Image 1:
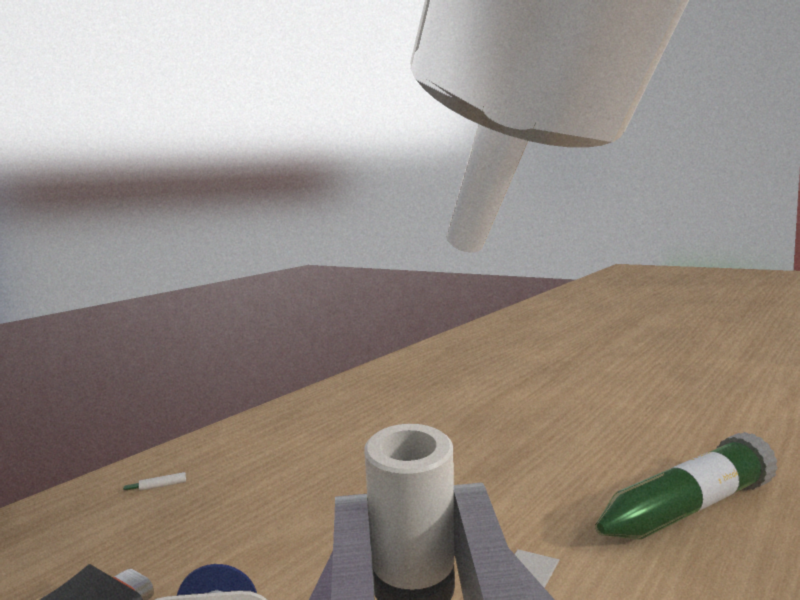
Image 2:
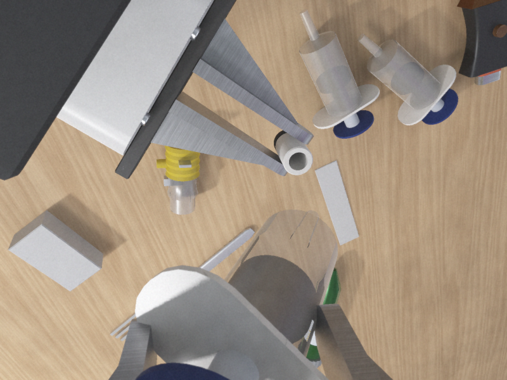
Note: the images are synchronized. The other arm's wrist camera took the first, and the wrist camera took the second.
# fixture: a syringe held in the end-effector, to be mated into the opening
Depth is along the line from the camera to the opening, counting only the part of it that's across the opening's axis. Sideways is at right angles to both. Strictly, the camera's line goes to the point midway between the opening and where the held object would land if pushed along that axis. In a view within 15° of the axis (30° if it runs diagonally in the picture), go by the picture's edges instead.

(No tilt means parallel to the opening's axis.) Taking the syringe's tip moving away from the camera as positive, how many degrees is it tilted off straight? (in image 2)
15°
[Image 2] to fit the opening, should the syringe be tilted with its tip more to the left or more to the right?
left
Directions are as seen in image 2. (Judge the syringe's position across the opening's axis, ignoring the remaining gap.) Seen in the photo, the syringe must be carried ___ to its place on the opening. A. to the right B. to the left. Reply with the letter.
A
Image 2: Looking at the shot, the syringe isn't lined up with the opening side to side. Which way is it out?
Left
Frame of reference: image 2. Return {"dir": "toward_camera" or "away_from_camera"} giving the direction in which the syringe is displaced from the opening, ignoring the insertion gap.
{"dir": "away_from_camera"}
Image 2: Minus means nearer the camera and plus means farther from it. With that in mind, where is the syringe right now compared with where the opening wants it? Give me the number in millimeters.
+8 mm
